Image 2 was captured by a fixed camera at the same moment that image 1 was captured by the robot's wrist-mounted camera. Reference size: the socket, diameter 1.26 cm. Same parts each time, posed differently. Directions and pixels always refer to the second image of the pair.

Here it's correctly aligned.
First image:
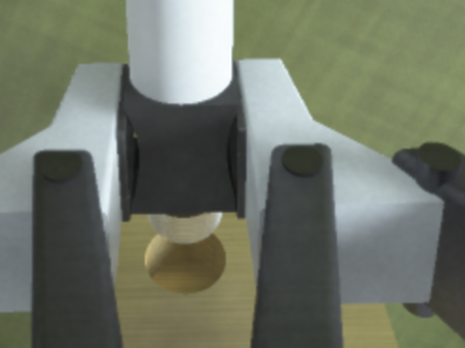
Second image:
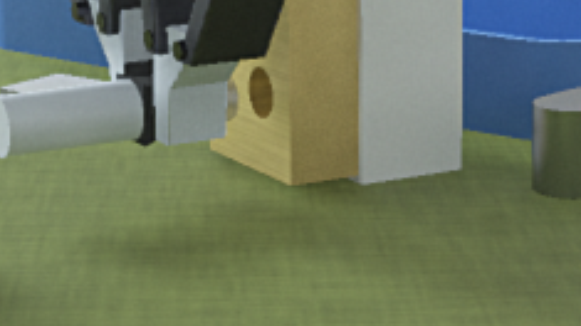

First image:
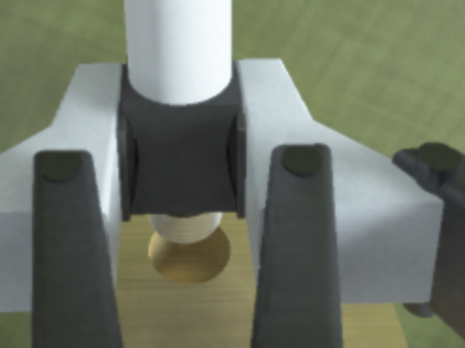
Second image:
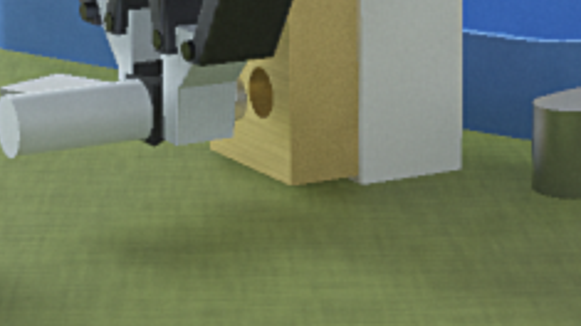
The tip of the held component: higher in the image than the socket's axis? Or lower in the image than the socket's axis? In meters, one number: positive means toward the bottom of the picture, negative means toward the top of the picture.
0.0002
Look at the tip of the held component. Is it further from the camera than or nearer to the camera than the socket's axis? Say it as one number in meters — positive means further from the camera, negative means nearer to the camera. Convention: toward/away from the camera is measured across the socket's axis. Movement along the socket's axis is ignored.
-0.0005
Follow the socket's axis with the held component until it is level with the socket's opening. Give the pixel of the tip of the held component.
(261, 93)

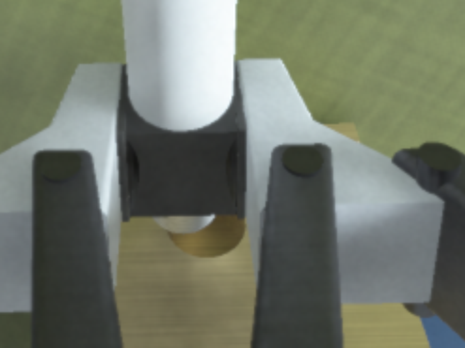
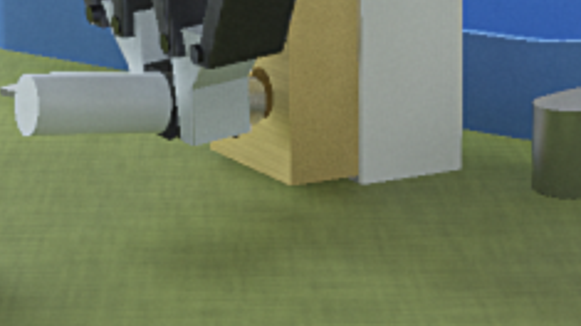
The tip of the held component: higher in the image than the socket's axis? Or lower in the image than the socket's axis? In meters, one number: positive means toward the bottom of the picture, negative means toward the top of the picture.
0.0018
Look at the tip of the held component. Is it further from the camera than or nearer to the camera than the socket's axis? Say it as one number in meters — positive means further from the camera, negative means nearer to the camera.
-0.0031
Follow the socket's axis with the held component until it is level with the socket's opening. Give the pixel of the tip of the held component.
(267, 99)

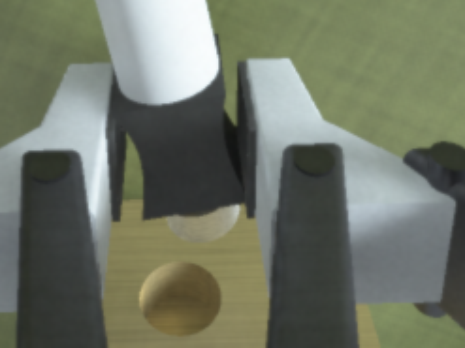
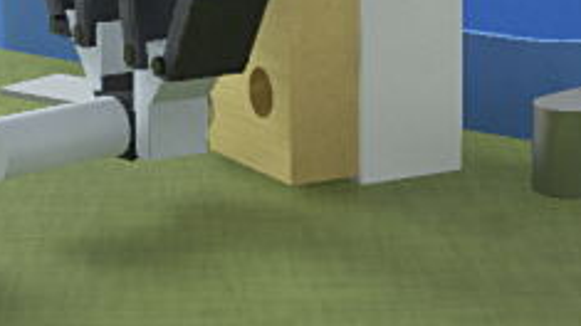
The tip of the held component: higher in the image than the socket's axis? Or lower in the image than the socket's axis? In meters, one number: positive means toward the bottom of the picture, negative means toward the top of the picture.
0.0015
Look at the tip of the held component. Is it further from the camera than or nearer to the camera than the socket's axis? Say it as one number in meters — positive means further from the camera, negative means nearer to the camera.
0.0044
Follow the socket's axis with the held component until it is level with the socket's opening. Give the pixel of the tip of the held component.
(253, 100)

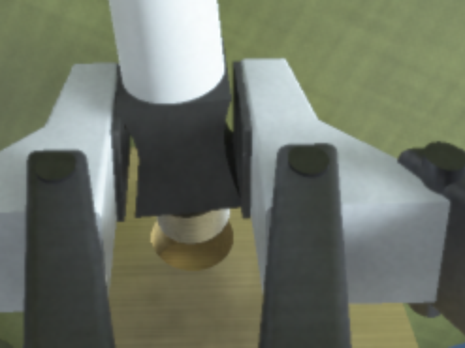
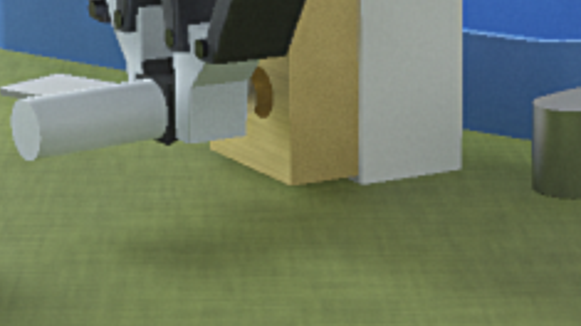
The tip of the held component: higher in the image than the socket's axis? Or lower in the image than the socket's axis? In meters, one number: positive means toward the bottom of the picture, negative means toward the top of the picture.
-0.0003
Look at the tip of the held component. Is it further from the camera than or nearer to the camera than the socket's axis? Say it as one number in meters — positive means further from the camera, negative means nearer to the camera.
0.0001
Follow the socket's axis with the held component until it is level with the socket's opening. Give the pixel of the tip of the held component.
(260, 91)
